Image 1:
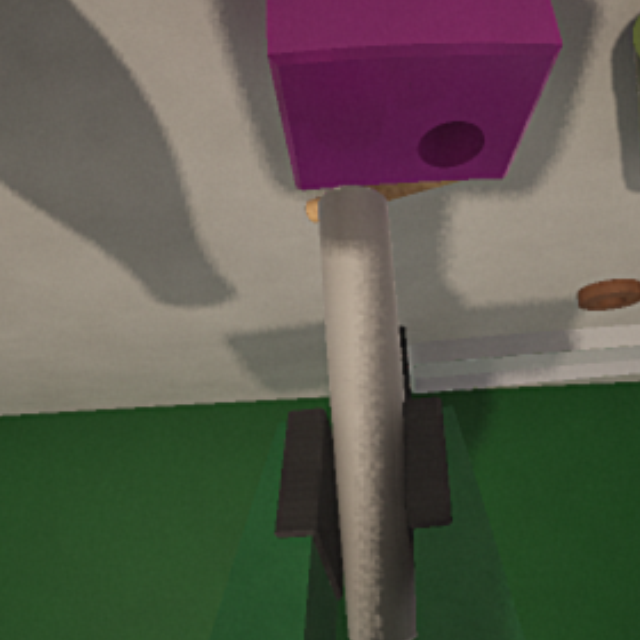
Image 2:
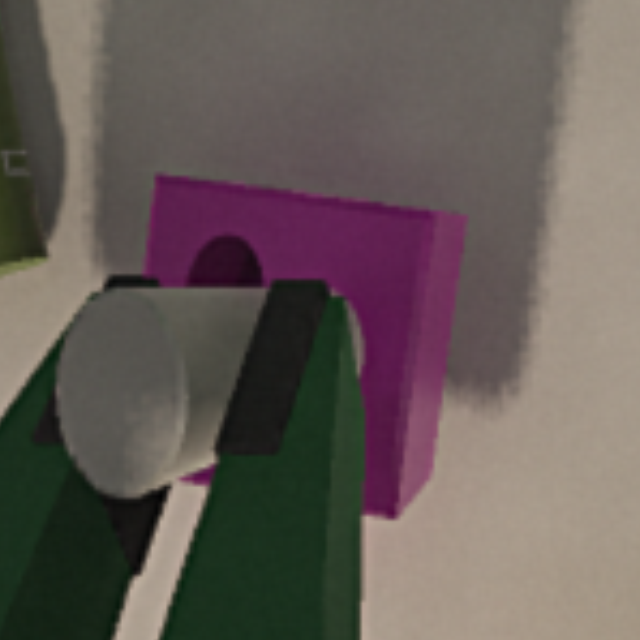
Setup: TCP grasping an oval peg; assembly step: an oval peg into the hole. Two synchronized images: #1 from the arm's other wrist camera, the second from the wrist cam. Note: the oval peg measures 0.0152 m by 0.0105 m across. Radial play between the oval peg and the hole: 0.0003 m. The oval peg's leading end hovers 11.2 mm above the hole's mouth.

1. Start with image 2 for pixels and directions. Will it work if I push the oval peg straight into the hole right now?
No. Swing the oval peg's tail end 2 deg down in the image, pivoting on its tip. Turn it 7 deg clockwise, as seen from its tail end. Shift the oval peg 10.0 mm up in the image and 14.1 mm away from the camera. Then push it straight in.
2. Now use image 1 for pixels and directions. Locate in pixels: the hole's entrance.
[451, 145]
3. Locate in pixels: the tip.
[352, 203]
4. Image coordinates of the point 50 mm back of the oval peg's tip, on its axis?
[378, 540]
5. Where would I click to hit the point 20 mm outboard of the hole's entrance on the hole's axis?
[466, 258]
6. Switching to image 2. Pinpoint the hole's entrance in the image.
[224, 294]
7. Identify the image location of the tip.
[321, 350]
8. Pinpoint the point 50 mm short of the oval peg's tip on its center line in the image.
[182, 380]
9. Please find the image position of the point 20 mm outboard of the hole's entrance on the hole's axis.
[170, 303]
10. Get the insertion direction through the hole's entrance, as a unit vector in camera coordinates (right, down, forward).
[0.00, -0.08, 1.00]
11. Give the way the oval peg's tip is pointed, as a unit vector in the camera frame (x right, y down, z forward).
[-0.01, -0.03, 1.00]
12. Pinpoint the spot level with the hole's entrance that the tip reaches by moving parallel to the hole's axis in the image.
[342, 342]
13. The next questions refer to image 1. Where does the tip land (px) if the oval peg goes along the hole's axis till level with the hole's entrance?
[347, 139]
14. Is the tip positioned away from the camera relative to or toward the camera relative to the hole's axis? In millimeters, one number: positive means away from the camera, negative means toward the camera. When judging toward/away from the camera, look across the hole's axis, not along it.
-5.6
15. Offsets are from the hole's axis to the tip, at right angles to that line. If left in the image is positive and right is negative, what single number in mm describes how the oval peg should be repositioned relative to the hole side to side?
-16.3 mm
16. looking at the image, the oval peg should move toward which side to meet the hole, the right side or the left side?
the right side
